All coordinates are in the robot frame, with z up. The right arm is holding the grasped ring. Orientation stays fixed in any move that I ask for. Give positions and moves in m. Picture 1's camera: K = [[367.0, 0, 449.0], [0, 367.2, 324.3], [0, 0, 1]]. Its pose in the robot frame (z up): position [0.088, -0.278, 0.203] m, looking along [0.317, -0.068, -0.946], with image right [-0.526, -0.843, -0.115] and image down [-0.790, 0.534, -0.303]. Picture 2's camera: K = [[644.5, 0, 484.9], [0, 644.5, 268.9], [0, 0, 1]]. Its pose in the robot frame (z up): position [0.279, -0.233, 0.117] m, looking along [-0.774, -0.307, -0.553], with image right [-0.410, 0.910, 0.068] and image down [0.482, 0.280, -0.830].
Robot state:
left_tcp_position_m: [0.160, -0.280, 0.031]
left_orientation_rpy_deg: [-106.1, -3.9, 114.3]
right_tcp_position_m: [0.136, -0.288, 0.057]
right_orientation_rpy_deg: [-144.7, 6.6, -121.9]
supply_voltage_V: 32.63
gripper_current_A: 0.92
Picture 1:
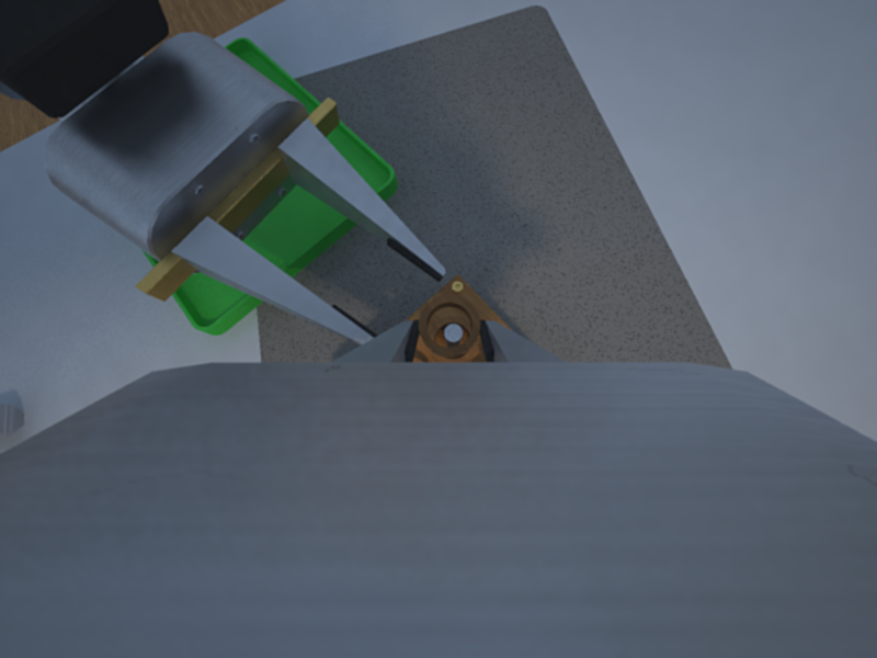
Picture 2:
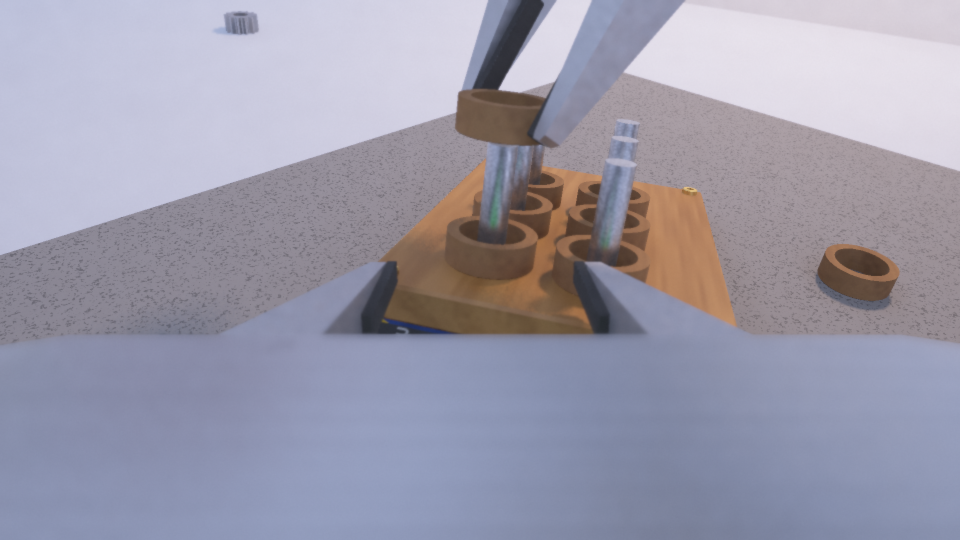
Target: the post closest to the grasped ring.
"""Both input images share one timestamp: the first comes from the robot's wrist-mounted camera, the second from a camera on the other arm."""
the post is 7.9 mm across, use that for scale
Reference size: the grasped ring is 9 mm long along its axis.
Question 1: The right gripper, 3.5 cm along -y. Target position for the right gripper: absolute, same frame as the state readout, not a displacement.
[0.136, -0.323, 0.057]
